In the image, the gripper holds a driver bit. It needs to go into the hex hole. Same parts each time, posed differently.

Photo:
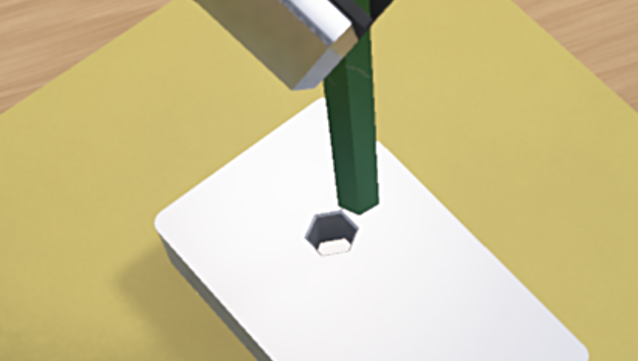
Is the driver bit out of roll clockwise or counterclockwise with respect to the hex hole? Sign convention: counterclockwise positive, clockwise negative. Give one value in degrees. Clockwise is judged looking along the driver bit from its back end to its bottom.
23
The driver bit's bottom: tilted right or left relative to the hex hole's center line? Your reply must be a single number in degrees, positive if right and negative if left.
-1

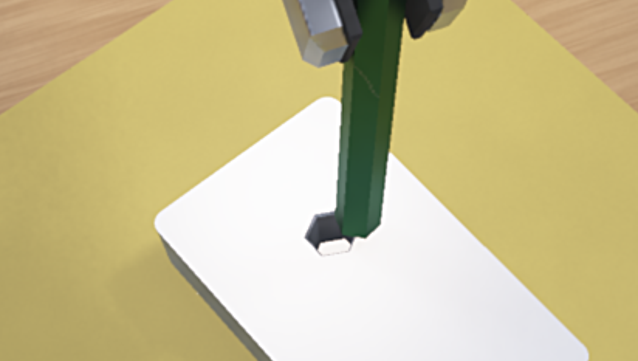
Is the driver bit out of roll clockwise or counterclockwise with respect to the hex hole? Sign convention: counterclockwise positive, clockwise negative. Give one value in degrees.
-20
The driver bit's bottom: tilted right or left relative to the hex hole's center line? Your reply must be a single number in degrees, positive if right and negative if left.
-7

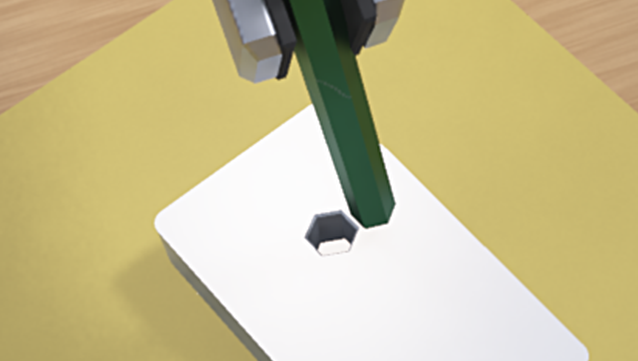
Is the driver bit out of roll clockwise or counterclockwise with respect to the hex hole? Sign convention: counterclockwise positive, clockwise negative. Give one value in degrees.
0
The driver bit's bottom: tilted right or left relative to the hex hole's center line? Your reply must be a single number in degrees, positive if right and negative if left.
6

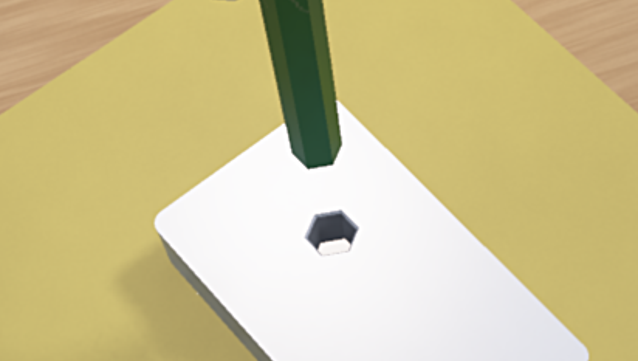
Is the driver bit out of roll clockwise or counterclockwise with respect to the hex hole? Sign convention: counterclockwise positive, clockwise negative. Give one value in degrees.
0
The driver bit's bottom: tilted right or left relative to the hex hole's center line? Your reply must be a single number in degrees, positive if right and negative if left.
0

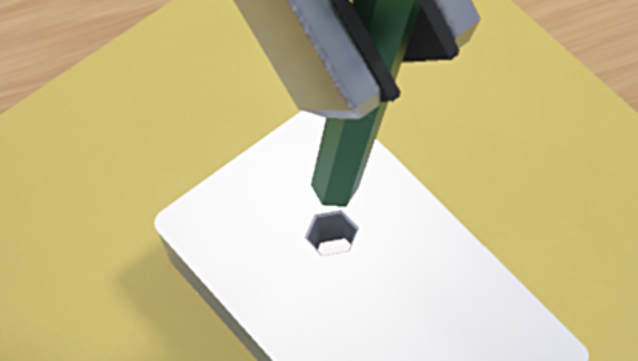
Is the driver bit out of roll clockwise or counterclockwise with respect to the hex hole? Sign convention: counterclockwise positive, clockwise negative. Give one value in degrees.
-10
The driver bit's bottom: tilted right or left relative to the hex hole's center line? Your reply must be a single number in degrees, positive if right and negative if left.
-9

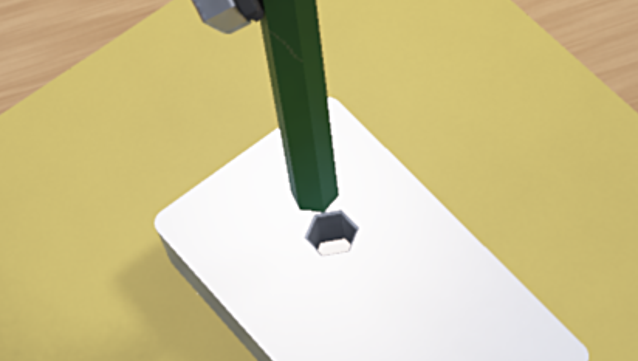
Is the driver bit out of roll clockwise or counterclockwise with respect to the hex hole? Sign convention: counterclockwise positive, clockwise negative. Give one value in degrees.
-17
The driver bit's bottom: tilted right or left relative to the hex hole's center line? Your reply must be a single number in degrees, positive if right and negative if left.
-1

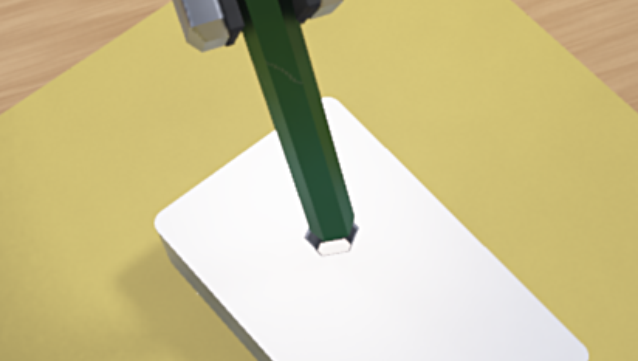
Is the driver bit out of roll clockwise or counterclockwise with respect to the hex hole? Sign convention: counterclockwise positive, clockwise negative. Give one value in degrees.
4
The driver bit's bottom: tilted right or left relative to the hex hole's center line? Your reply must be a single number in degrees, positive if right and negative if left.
5

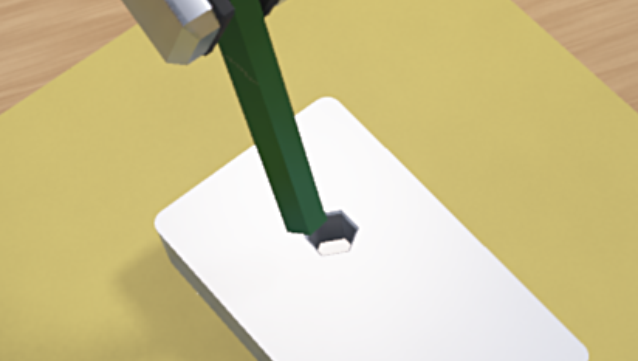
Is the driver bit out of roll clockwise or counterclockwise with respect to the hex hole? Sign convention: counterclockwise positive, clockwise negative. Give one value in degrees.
-24
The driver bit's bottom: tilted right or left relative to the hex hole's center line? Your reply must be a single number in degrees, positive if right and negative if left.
4
